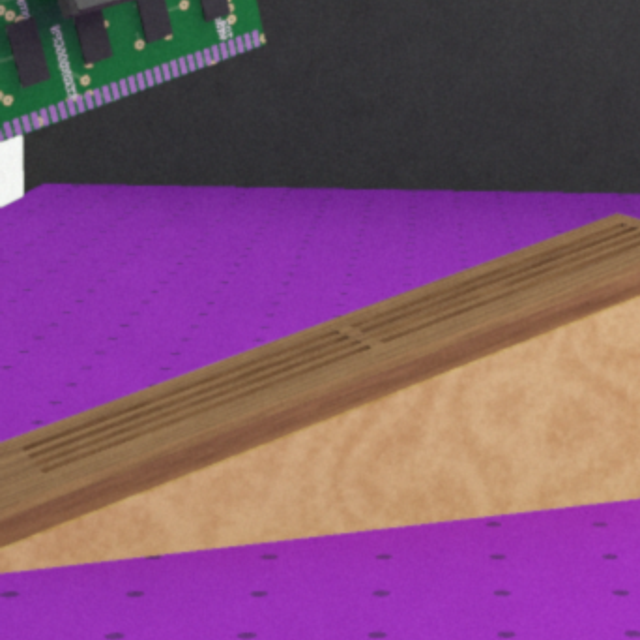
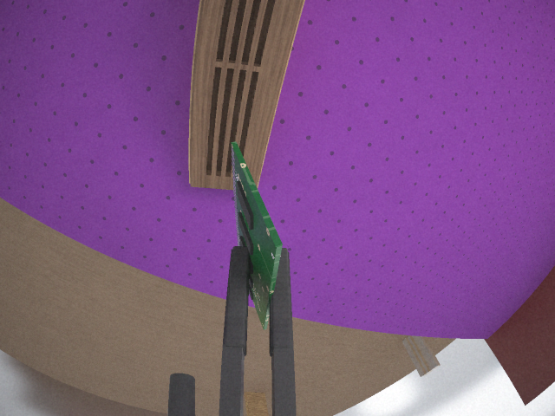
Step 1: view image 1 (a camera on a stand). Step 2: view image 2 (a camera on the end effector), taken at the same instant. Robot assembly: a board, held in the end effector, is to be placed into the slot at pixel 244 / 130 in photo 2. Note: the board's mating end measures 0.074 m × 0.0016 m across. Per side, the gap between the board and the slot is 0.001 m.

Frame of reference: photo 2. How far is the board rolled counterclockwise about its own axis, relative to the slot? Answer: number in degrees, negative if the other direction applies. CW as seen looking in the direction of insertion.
8

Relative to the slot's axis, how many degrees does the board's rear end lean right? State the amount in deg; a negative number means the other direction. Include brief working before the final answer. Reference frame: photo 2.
Leading end at (237, 218)
30 mm back along its center line: (261, 284)
If it were straight, that would be at (238, 286)
The difference has a component of 23.4 px right
At about 2.96 px/mm, that's 23.4 / 2.96 = 7.9 mm
Its rear end leans asin(7.9 / 30) = 15° that way, so its leading end points left
Answer: 15

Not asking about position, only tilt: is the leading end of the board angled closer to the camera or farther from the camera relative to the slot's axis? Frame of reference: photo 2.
closer

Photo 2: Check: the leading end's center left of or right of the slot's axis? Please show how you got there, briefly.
Leading end at (237, 218), slot at (244, 130)
Gap along the axis ≈ 69.3 mm
Pushed straight in, it lands at (239, 130)
Its miss has a component of 5.9 px left
Scale that way ≈ 1.65 px/mm
Offset = 5.9 / 1.65 = 3.6 mm
Answer: left
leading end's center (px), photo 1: (111, 100)
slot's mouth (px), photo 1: (211, 406)
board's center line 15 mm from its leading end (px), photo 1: (95, 34)
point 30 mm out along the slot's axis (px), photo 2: (245, 159)
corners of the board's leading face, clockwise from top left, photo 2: (231, 146), (236, 145), (242, 260), (239, 260)
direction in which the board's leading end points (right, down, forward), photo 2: [-0.36, -0.73, 0.58]
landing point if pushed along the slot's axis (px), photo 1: (205, 403)

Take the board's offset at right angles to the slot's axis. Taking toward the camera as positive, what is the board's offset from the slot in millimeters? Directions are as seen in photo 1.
-3.4 mm

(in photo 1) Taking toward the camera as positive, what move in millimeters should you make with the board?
3.4 mm
